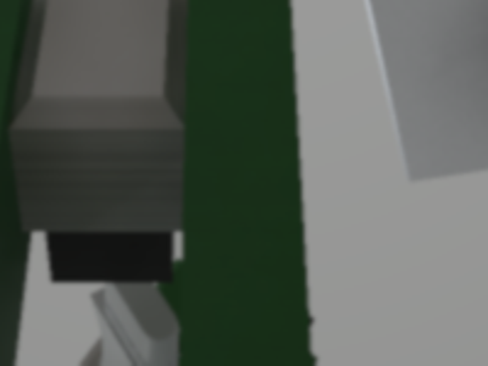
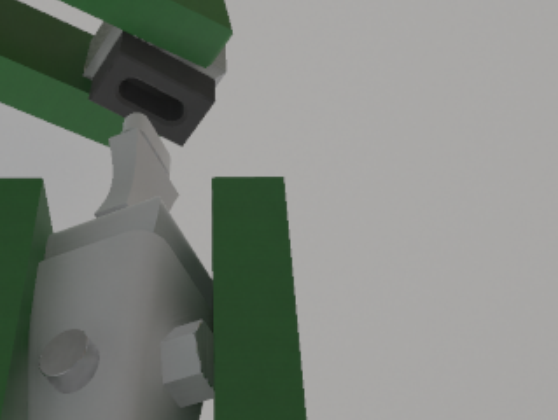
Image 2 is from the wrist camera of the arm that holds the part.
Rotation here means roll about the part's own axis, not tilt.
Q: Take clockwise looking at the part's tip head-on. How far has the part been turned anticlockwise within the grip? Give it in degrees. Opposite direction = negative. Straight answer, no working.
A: -25
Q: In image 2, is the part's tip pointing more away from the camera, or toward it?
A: Away
